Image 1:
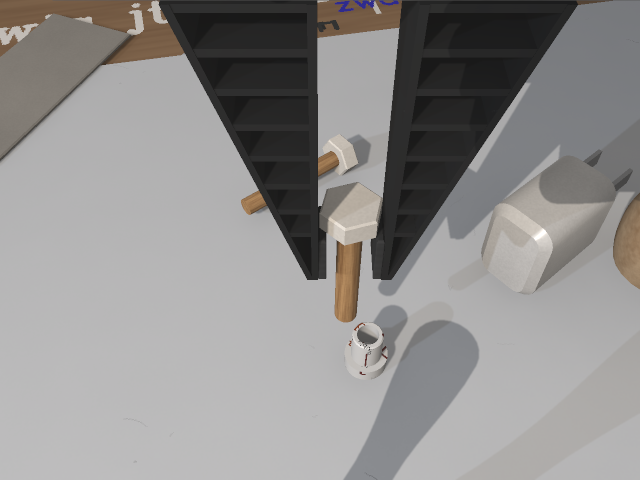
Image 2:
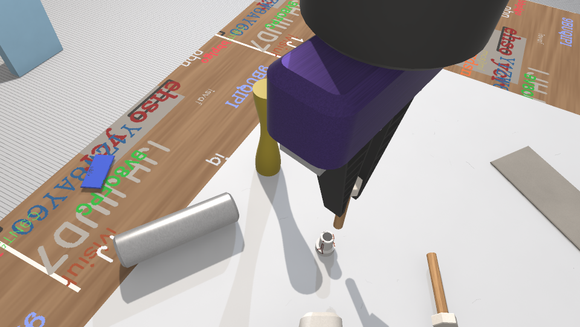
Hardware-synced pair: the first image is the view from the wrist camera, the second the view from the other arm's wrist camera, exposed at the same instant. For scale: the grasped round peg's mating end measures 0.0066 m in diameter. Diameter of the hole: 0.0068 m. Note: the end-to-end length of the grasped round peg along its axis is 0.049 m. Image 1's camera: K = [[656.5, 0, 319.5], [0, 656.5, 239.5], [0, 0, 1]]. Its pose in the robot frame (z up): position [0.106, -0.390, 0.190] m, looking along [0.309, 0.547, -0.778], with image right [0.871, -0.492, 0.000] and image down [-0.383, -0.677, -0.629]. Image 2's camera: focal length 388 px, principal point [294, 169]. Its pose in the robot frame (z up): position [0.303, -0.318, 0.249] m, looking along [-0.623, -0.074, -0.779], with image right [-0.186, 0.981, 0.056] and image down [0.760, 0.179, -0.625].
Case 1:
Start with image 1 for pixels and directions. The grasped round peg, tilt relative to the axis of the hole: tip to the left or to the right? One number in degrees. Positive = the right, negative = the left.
0
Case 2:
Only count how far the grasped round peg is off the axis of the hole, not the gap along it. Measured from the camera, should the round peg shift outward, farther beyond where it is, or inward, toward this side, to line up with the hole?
Inward
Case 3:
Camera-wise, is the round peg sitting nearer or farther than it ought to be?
farther
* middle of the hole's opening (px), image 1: [368, 334]
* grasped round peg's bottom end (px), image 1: [345, 312]
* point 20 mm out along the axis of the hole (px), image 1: [372, 297]
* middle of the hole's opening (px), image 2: [327, 236]
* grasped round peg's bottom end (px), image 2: [338, 225]
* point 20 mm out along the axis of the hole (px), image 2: [331, 221]
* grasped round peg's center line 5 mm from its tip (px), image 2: [339, 221]
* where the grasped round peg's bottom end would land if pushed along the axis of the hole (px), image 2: [336, 231]
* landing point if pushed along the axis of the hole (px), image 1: [344, 328]
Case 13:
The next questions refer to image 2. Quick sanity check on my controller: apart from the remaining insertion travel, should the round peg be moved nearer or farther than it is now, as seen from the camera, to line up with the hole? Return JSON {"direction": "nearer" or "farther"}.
{"direction": "nearer"}
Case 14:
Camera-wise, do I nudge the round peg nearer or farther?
nearer
